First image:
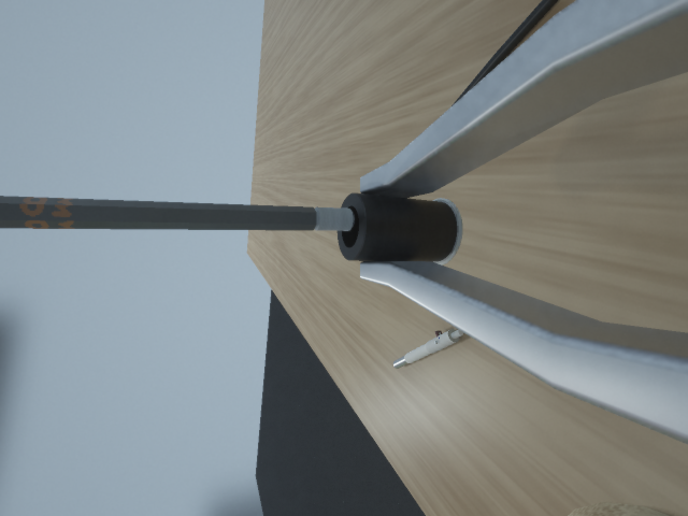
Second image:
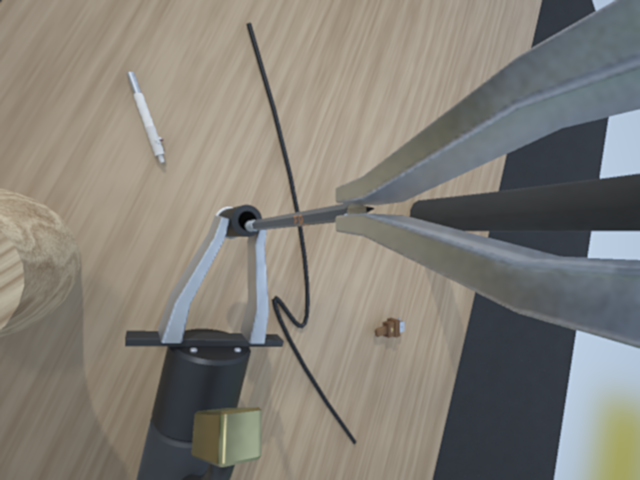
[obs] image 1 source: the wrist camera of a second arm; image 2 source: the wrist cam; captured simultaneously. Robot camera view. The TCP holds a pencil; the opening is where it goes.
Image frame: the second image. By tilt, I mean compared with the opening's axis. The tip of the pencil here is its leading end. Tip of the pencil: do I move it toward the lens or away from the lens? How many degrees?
Toward the lens, 2°
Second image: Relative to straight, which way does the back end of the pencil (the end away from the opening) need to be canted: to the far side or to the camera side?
Far side
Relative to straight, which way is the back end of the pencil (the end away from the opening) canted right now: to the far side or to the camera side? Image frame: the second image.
Camera side
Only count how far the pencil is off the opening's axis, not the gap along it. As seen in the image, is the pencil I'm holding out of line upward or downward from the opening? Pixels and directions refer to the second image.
downward
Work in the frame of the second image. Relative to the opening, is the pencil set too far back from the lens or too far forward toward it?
Too far back from the lens, 0.9 mm.
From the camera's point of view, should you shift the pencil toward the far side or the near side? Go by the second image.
The near side
